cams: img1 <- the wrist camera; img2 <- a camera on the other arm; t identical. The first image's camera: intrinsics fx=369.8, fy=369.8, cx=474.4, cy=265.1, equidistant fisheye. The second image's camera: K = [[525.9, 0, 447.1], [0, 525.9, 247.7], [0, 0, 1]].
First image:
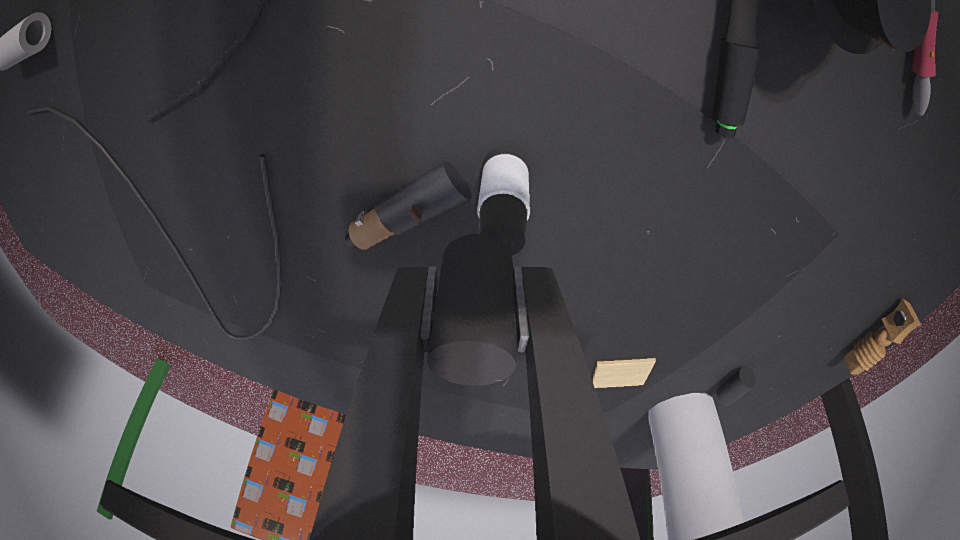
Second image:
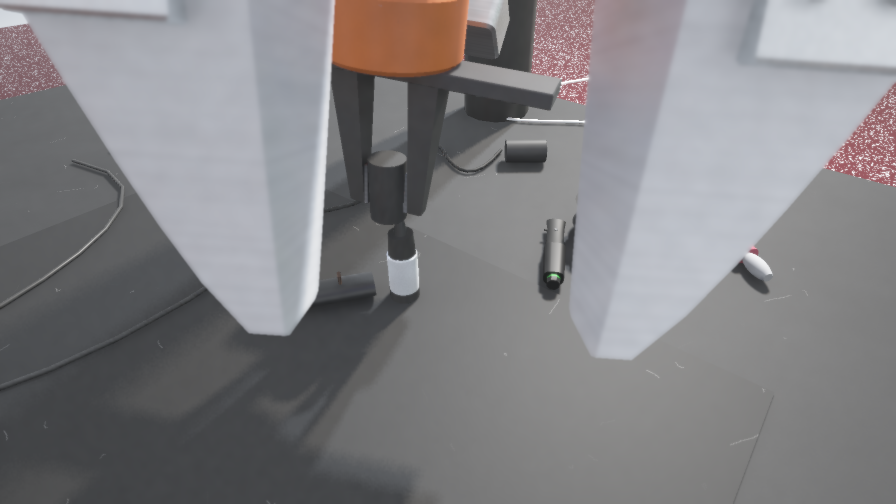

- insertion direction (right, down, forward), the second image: [0.01, 0.81, 0.58]

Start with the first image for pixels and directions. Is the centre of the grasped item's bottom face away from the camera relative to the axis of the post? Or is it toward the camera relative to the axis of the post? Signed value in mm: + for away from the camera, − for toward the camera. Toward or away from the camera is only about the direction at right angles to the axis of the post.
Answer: 0

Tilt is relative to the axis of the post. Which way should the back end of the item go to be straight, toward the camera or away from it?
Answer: Away from the camera, by 2°.

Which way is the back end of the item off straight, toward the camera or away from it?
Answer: Toward the camera, by 2°.
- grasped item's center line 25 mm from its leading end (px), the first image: (472, 346)
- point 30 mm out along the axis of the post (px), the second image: (394, 161)
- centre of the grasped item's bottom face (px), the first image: (477, 260)
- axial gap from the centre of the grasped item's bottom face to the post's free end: 1 mm
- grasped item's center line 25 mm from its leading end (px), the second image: (387, 167)
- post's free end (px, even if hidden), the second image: (399, 219)

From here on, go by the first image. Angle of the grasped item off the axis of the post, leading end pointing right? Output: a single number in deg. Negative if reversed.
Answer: -3

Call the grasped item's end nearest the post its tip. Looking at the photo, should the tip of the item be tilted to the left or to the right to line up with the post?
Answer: To the right.
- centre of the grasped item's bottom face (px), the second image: (388, 215)
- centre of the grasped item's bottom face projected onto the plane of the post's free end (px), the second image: (388, 216)
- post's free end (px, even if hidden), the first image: (500, 261)
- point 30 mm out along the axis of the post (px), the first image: (493, 370)
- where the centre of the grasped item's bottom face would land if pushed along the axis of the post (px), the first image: (477, 258)

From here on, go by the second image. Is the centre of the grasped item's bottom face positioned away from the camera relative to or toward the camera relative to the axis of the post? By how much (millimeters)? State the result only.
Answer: away, 3 mm

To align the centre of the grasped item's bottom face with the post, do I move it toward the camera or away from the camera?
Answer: toward
